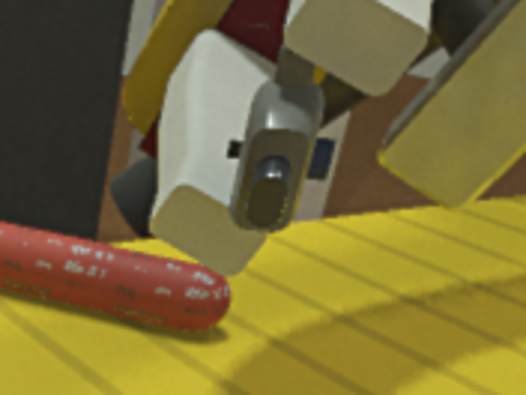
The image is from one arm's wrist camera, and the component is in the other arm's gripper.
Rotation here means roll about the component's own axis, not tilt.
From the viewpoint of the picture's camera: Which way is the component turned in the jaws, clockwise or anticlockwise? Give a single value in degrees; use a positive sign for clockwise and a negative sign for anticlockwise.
-24
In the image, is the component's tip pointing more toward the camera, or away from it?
toward
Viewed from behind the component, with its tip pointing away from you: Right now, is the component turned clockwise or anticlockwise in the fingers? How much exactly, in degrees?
24° clockwise
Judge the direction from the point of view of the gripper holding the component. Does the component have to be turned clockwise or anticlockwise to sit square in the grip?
anticlockwise
